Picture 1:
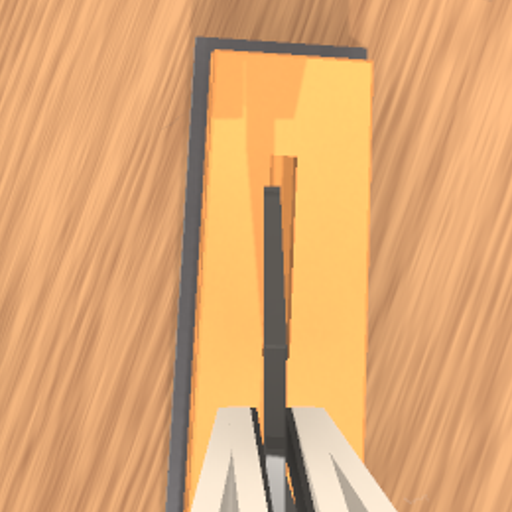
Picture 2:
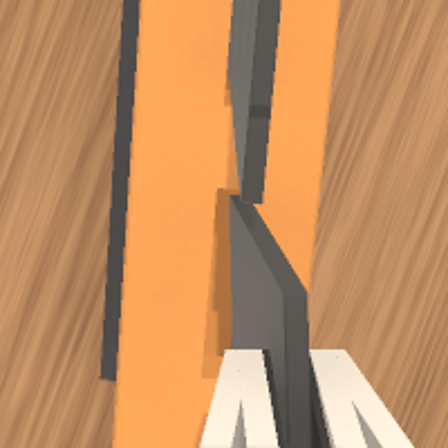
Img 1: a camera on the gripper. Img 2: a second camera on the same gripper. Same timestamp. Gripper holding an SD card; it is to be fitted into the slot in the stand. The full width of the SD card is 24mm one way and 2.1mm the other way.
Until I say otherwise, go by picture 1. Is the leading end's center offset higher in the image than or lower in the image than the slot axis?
lower
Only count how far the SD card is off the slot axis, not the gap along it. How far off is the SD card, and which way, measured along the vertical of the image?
1.5 mm toward the bottom
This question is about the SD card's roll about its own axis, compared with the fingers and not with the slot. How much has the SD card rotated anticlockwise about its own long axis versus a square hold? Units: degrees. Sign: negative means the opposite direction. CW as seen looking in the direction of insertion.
1
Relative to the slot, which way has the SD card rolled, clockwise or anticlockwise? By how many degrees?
anticlockwise, 4 deg
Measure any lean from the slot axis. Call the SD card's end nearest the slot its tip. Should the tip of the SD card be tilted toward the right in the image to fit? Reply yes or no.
no
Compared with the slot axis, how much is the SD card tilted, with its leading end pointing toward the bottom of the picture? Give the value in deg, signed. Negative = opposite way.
-20
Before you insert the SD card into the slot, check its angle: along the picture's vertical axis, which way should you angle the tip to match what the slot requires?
Down
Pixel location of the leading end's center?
[271, 273]
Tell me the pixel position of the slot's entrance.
[279, 254]
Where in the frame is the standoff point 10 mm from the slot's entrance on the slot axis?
[289, 269]
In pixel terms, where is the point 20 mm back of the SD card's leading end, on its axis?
[273, 378]
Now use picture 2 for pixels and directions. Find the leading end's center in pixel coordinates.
[240, 305]
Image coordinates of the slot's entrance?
[224, 286]
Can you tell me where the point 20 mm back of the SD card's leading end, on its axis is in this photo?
[273, 384]
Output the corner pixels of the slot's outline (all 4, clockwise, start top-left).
[216, 188], [248, 190], [231, 379], [201, 377]
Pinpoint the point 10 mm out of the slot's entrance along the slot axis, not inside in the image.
[227, 349]
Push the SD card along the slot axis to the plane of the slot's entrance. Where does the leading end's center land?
[238, 275]
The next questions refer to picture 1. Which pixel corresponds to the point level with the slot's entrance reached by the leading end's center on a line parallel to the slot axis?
[268, 265]
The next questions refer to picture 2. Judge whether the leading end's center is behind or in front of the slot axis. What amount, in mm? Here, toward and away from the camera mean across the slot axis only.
in front, 1.3 mm
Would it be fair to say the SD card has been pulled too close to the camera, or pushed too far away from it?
pulled
